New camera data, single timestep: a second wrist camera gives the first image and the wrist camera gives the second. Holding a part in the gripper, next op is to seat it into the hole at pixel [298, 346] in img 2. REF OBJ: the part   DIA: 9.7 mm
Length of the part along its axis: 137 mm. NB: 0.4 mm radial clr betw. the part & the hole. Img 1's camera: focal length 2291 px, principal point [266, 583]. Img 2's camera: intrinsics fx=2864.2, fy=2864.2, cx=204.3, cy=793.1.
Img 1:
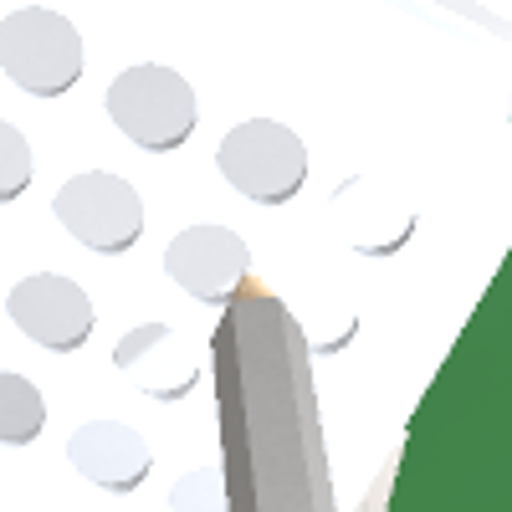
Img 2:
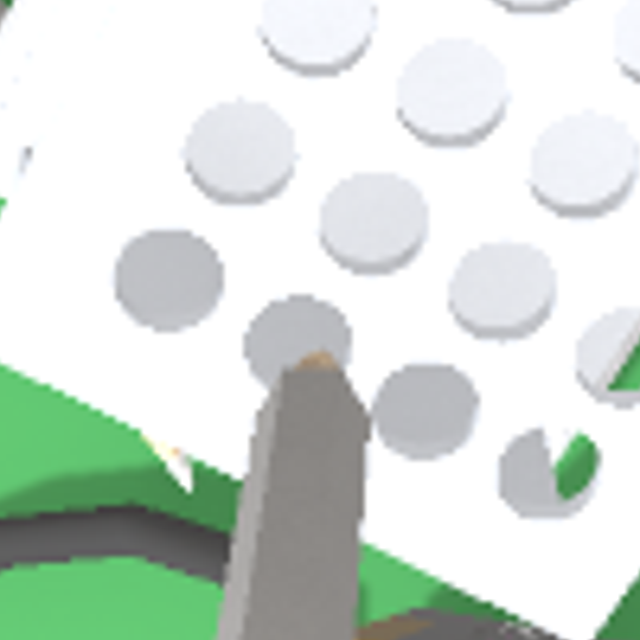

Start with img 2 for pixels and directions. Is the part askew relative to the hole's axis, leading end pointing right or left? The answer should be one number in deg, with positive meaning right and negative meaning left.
4
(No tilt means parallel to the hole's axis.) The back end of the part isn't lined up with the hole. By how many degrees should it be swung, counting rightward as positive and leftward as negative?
+4°
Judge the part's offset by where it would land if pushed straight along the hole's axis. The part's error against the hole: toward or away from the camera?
Toward
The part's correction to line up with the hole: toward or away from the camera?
Away
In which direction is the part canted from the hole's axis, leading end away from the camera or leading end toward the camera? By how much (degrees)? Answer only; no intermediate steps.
away, 4°
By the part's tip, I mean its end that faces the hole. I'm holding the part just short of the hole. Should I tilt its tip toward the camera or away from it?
Toward the camera.
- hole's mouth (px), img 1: [261, 163]
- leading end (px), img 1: [248, 270]
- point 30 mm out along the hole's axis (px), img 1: [256, 261]
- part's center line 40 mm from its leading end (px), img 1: [274, 455]
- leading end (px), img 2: [321, 350]
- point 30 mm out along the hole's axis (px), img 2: [308, 494]
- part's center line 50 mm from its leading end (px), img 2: [290, 595]
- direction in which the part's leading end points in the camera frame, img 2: [0.08, -0.49, 0.87]
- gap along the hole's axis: 16 mm
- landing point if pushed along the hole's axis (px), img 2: [315, 279]
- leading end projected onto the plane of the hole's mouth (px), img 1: [251, 219]
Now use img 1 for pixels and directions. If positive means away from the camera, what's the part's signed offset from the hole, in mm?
+7 mm
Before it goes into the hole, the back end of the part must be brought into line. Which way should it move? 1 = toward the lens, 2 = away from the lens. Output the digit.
1
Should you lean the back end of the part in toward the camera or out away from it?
toward
